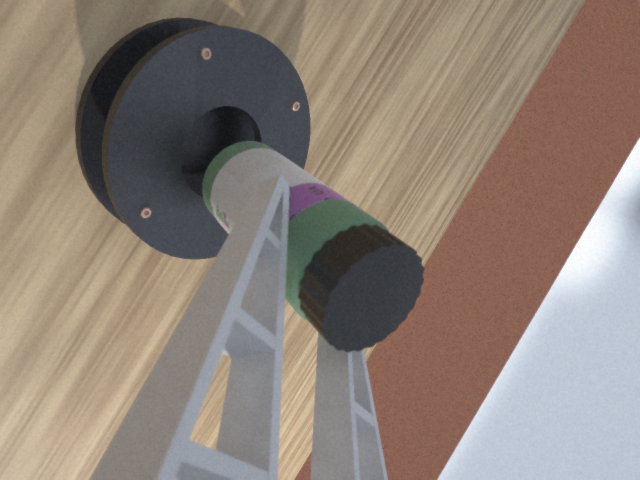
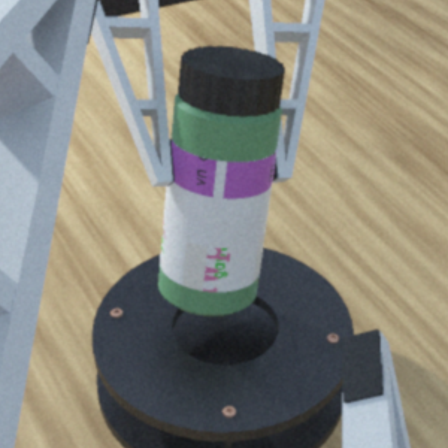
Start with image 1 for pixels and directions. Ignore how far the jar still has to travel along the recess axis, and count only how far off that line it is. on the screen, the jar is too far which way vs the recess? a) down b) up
a
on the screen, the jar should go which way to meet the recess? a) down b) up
b
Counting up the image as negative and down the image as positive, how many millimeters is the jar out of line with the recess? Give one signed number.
+6.3 mm
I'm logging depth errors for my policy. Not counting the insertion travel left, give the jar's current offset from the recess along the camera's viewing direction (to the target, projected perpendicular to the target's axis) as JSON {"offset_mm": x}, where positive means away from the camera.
{"offset_mm": 3.9}
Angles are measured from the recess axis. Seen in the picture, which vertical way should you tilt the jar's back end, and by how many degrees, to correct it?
Up, 7°
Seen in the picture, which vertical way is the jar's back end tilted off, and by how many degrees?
Down, 7°
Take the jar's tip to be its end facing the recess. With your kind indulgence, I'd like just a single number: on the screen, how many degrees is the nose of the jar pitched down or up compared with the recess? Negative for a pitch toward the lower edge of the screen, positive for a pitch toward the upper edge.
+7°
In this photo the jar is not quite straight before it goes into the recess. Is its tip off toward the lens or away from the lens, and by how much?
Away from the lens, 11°
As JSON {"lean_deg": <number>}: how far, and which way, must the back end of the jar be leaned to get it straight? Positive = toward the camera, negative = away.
{"lean_deg": -11}
